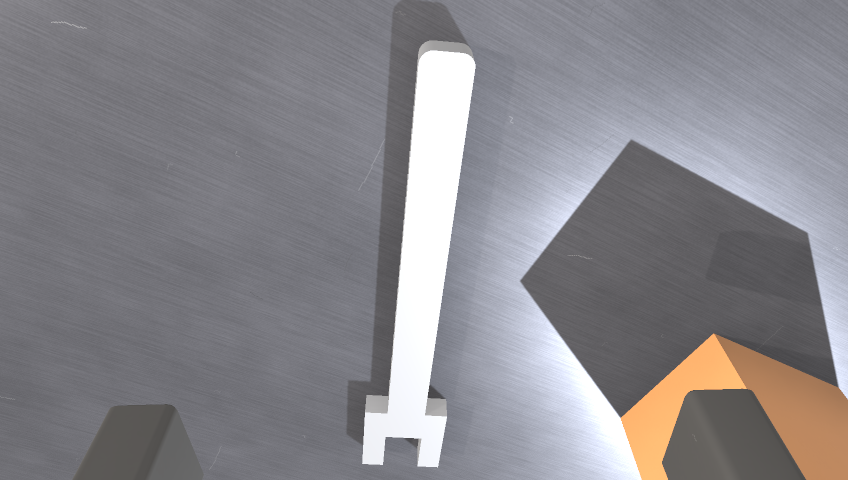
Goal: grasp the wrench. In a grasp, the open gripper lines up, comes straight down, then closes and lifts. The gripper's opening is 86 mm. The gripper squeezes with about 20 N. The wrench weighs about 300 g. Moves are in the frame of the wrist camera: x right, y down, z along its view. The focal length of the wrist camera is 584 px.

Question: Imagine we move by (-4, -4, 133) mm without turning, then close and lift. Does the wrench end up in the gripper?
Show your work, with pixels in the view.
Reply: Open fingertips: (311, 318) and (522, 312)
Their height above the table: 3 mm
Way in: clear.
The fingers overlap it by 7 mm from their tips.
Width at the pads: 18 mm
Once gripped, the pads press on it head-on.
Weight: about 300 g
Center of mass: (416, 320), 1 mm horizontally from the middle of where it's gripped
The pads can hold that.
Answer: Yes

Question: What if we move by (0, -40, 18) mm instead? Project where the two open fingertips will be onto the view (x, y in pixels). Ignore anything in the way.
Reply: (226, 221) and (635, 209)

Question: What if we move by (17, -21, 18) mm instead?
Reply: (305, 310) and (715, 299)

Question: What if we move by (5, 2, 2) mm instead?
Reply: (226, 449) and (694, 436)

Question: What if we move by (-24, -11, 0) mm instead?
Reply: (61, 378) and (539, 365)

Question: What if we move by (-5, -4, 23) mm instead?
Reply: (211, 388) and (603, 377)
